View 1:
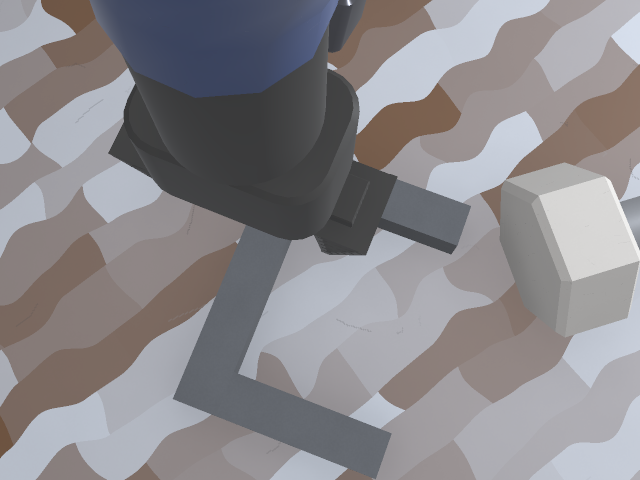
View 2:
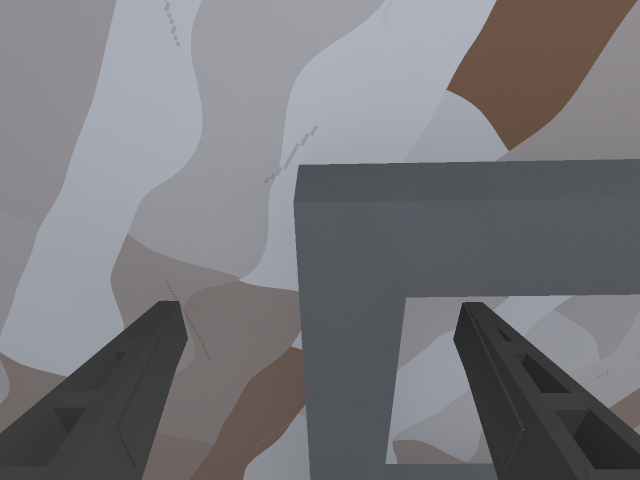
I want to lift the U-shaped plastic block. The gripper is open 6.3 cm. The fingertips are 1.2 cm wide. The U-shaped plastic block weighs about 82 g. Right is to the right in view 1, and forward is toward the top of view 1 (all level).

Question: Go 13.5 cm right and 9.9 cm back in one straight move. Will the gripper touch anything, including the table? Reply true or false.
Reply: true
